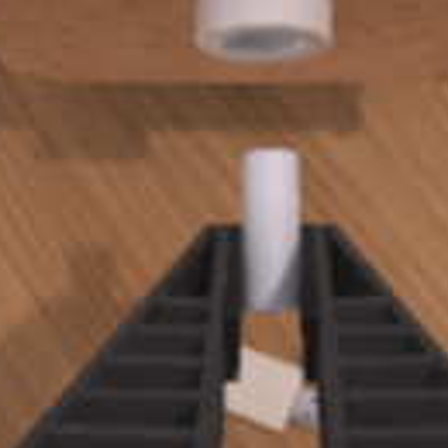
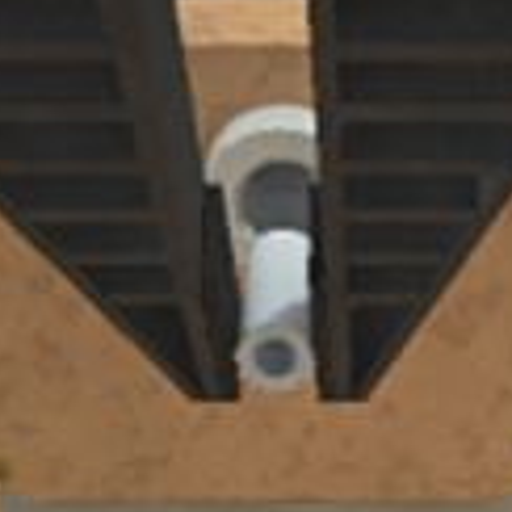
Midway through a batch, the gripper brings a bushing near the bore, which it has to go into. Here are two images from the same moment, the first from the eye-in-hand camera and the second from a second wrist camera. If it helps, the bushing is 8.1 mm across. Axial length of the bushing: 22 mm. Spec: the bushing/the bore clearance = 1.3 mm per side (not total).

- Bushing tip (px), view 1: (270, 155)
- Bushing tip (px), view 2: (283, 263)
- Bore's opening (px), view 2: (282, 205)
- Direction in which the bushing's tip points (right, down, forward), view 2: [-0.01, -0.57, 0.82]
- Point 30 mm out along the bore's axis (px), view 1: (262, 248)
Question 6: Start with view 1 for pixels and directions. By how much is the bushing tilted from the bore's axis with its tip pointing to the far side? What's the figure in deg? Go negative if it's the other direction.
0
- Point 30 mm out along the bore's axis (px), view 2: (267, 317)
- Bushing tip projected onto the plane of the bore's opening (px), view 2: (290, 204)
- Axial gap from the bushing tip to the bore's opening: 17 mm
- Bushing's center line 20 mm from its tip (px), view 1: (271, 294)
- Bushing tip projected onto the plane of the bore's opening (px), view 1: (270, 44)
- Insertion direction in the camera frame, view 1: [0.00, -0.95, 0.32]
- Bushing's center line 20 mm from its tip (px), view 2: (276, 346)
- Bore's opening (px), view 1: (263, 44)
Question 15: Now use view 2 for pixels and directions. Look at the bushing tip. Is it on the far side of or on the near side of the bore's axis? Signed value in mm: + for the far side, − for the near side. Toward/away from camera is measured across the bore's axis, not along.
0
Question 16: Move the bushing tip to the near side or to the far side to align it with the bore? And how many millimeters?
0 mm
